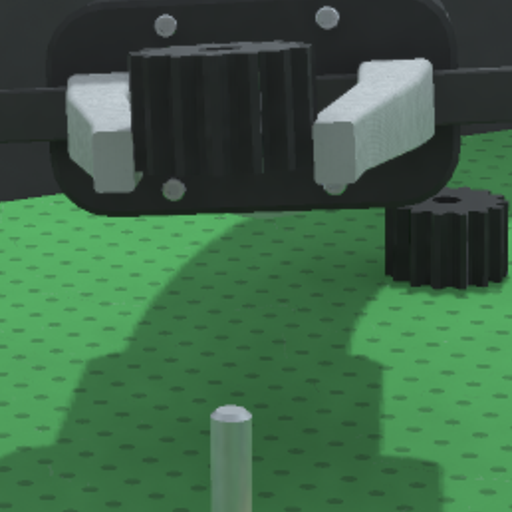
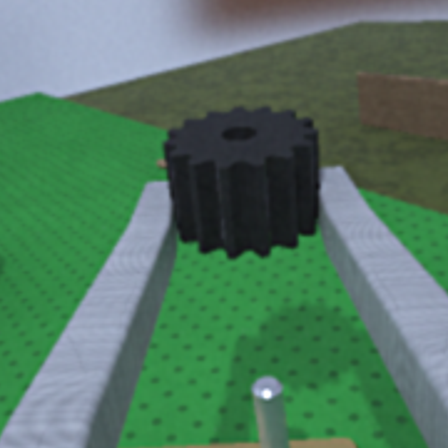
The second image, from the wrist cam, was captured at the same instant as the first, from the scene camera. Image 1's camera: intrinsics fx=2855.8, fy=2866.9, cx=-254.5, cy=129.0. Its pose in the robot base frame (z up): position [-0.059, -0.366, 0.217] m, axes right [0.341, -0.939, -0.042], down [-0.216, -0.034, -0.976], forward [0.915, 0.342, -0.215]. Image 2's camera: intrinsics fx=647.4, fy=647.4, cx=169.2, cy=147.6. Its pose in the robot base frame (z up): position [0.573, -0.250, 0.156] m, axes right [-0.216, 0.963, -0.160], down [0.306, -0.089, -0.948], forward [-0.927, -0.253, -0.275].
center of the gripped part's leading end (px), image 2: [246, 218]
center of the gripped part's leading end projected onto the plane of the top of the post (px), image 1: [227, 407]
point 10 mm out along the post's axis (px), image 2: [261, 349]

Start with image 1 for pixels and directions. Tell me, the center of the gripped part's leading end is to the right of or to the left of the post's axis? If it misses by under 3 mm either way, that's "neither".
neither

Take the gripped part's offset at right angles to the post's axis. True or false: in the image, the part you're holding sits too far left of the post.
True

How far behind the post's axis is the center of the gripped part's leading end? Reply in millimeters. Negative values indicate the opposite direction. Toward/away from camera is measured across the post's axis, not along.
1

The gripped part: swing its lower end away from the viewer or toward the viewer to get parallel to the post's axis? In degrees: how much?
away, 7°

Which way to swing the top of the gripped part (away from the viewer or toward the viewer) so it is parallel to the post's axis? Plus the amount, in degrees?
toward, 7°

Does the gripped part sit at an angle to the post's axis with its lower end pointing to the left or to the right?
right

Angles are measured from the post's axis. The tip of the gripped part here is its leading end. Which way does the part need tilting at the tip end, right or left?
Left
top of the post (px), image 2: [266, 383]
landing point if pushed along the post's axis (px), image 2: [270, 387]
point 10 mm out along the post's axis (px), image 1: [230, 357]
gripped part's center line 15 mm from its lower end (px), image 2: [241, 158]
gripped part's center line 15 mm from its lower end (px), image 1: [221, 82]
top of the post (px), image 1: [231, 410]
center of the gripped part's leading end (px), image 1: [225, 165]

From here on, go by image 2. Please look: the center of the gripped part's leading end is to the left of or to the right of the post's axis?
right

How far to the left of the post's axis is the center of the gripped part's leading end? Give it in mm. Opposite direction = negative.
-1
